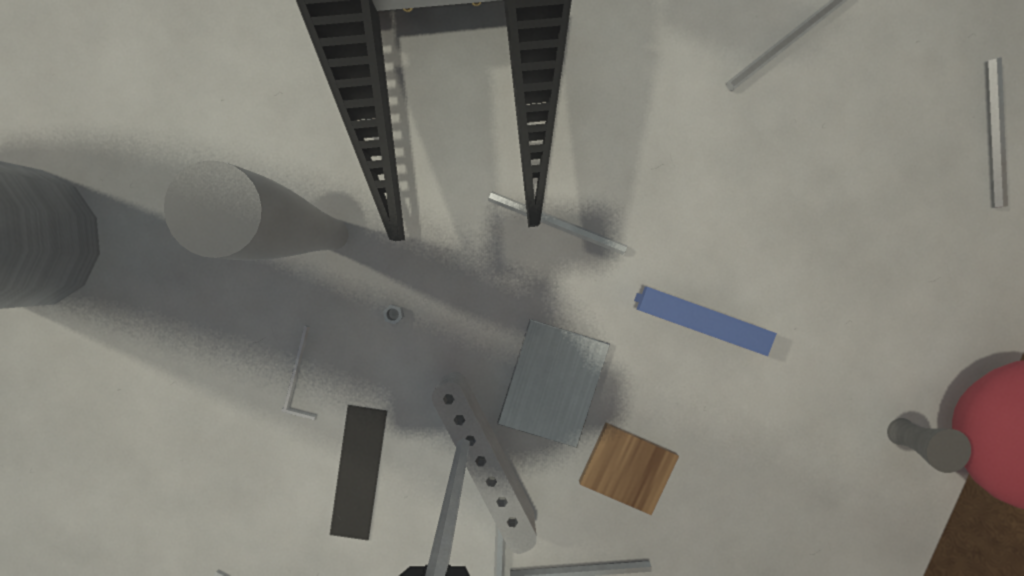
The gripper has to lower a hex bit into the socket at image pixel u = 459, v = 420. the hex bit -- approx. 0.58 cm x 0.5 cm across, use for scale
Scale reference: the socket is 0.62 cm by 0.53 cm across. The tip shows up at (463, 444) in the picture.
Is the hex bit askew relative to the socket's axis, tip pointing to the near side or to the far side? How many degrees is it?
Near side, 2.3°
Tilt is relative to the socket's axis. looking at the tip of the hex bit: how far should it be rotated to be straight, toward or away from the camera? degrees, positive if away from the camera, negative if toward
+2.3°
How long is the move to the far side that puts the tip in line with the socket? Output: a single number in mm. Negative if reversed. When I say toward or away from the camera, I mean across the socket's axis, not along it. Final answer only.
2.7
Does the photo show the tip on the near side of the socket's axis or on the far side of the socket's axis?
Near side
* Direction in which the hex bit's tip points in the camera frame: [-0.03, -0.09, 1.00]
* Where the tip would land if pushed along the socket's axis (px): (470, 417)
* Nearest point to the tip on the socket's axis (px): (450, 446)
